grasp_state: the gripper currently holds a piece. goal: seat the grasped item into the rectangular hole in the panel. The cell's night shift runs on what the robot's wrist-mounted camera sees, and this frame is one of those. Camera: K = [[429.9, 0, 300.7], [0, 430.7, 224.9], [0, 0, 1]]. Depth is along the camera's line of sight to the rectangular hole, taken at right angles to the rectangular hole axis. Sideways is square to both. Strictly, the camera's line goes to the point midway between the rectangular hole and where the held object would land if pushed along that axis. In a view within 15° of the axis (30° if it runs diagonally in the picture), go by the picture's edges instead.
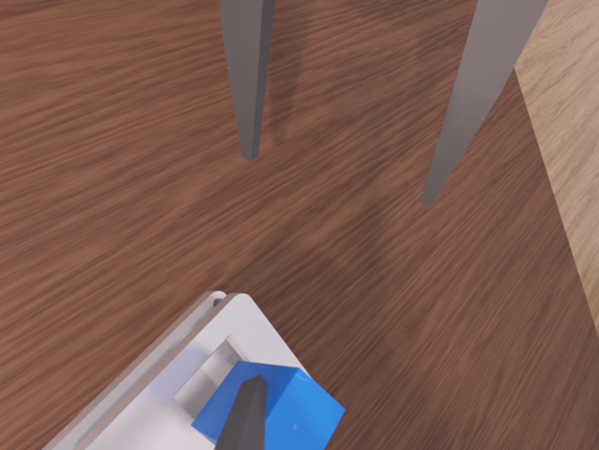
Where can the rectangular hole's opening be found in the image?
(221, 386)
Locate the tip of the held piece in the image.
(234, 408)
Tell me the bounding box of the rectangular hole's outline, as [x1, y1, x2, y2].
[173, 336, 262, 438]
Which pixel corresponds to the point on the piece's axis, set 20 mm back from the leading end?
(257, 416)
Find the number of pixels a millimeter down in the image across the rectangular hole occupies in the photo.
2.7
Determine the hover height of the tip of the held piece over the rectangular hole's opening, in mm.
14.6
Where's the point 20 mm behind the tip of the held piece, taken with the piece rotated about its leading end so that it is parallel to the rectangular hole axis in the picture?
(264, 423)
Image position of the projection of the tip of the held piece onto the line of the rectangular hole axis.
(239, 394)
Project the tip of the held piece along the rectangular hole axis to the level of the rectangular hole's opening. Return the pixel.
(216, 398)
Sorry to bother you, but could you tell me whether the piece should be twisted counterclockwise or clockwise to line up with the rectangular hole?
Clockwise
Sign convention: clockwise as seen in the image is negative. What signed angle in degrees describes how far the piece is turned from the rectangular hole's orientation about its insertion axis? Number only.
6
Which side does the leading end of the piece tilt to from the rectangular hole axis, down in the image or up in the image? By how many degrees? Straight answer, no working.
3° down
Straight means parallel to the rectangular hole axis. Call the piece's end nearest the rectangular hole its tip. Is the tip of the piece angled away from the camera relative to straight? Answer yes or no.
yes
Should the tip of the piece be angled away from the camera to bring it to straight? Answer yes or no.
no
